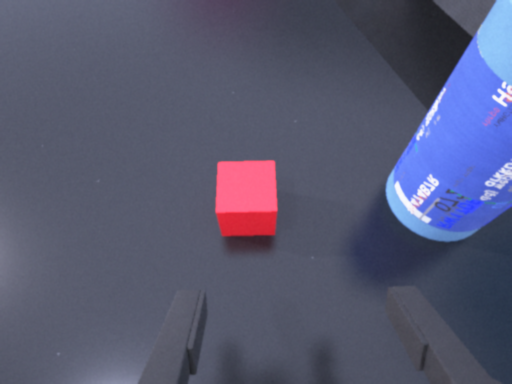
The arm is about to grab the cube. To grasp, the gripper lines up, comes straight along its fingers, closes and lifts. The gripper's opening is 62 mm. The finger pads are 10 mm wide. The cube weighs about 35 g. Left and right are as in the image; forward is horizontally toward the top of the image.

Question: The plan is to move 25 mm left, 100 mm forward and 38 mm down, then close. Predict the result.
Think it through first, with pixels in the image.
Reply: Open fingertips: (185, 141) and (290, 139)
Their height above the table: 44 mm
Way in: clear.
Between the pads: nothing. They close 8 mm to the side of it.
Answer: The fingers miss it, and close on air.

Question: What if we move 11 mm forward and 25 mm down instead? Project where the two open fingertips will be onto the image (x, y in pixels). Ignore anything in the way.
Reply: (216, 288) and (362, 285)

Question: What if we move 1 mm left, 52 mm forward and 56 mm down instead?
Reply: (225, 228) and (334, 226)
